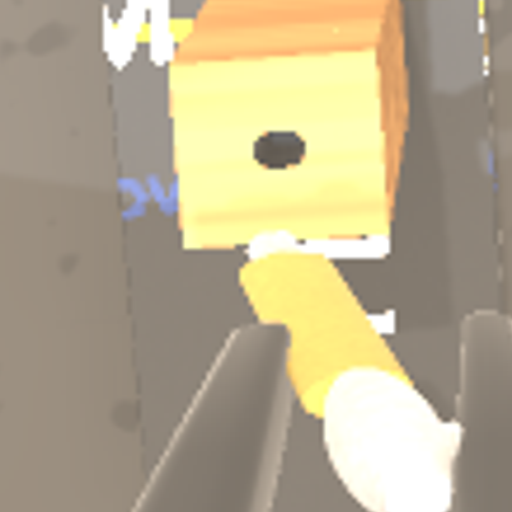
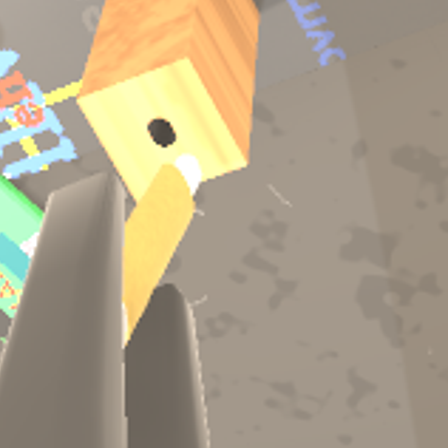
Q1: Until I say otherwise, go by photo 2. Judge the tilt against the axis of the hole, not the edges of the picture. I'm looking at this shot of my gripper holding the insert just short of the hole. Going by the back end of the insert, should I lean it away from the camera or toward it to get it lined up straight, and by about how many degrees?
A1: Away from the camera, 12°

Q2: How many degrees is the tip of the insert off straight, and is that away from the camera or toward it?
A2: 12°, away from the camera

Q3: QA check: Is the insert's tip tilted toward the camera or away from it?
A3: The tip is tilted 12° away from the camera.

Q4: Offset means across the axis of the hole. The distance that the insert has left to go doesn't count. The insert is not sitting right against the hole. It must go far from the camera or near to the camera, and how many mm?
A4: Far from the camera, by 2 mm.

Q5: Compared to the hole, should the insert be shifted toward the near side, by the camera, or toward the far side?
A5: Toward the far side, 2 mm.

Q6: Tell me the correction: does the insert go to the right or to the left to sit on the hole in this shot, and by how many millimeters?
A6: To the left, 4 millimeters

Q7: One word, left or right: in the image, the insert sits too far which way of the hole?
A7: right

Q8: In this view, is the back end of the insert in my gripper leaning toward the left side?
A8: Yes

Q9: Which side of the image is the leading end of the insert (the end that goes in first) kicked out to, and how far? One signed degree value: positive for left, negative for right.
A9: -10°
